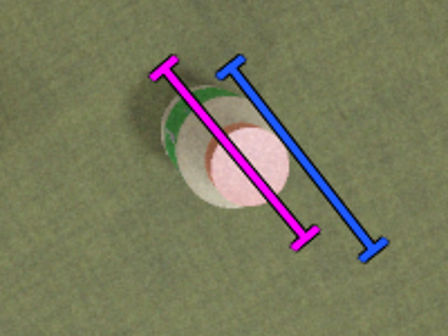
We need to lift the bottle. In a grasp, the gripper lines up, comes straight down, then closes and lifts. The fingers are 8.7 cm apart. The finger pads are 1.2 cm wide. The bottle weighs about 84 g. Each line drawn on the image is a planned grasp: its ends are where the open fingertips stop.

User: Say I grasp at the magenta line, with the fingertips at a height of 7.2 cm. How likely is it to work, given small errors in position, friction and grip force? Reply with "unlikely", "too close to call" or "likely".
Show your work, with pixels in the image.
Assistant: Open fingertips: (163, 68) and (305, 238)
Way in: clear.
The fingers overlap it by 2.4 cm from their tips.
Width at the pads: 3.6 cm
Once gripped, the pads press on it about 30° from head-on.
Weight: about 84 g
Center of mass: (222, 144), 0.1 cm horizontally from the middle of where it's gripped
The pads can hold that.
Answer: likely
